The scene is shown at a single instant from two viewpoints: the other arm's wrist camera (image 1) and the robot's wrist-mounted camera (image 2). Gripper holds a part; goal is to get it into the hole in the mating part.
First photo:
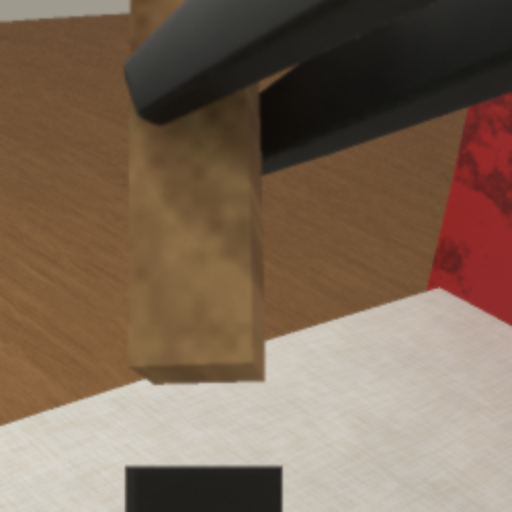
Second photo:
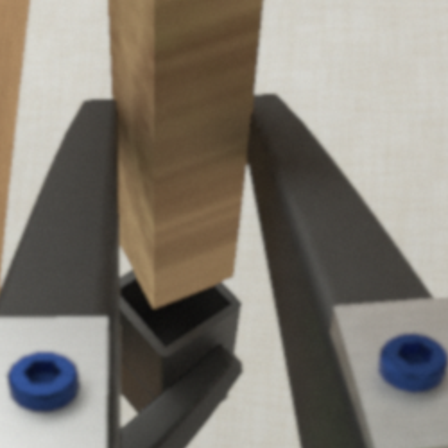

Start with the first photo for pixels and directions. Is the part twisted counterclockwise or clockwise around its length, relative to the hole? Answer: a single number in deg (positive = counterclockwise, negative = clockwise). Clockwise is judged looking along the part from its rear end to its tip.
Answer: -12
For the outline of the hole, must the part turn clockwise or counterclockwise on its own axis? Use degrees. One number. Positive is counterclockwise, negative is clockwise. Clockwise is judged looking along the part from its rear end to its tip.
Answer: +12
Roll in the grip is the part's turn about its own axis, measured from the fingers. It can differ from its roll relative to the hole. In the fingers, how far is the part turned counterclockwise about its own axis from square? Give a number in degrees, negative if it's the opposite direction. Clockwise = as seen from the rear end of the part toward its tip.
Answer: +22
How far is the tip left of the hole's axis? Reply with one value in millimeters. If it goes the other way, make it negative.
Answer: 0.0
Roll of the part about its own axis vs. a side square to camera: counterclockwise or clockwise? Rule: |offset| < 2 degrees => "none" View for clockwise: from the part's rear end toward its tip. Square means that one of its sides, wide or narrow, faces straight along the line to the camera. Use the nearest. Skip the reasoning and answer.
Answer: clockwise
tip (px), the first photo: [200, 374]
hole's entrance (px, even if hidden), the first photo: [200, 470]
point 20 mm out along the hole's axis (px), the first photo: [199, 301]
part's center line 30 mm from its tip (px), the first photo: [197, 134]
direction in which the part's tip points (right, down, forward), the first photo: [0.00, 1.00, -0.07]
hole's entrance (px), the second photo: [173, 297]
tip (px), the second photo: [175, 259]
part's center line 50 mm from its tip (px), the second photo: [182, 24]
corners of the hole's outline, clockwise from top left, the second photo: [115, 290], [181, 250], [232, 303], [165, 348]
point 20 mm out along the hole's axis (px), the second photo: [175, 228]
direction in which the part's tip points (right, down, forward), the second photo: [0.02, 0.75, 0.67]
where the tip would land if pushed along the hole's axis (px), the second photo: [174, 297]
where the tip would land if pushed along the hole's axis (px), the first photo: [200, 471]
